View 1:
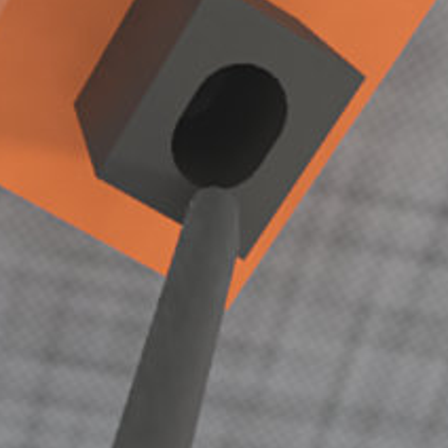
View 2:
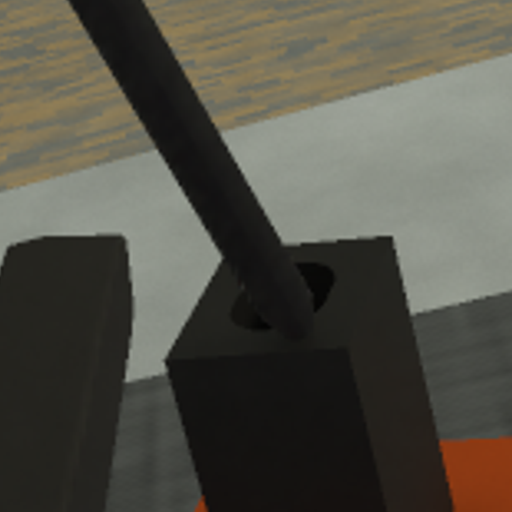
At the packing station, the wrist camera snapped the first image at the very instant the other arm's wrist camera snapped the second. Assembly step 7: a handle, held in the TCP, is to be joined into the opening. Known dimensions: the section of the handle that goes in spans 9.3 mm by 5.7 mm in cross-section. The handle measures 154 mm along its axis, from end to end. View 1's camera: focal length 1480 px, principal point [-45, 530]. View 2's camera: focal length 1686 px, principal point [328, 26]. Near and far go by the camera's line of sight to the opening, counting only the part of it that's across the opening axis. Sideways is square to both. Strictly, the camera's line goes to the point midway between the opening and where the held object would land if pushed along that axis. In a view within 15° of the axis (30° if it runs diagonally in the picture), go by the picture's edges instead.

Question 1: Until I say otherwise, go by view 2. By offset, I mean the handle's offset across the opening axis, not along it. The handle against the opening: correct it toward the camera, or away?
away

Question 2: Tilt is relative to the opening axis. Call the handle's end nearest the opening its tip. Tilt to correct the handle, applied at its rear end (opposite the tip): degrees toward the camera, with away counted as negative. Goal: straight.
-10°

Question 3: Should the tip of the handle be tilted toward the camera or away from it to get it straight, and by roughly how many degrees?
Toward the camera, 10°

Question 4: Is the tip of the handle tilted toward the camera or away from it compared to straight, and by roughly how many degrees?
Away from the camera, 10°

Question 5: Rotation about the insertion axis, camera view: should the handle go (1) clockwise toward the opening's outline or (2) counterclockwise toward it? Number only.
1

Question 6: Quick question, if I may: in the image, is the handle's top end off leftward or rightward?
It is off 13° leftward.
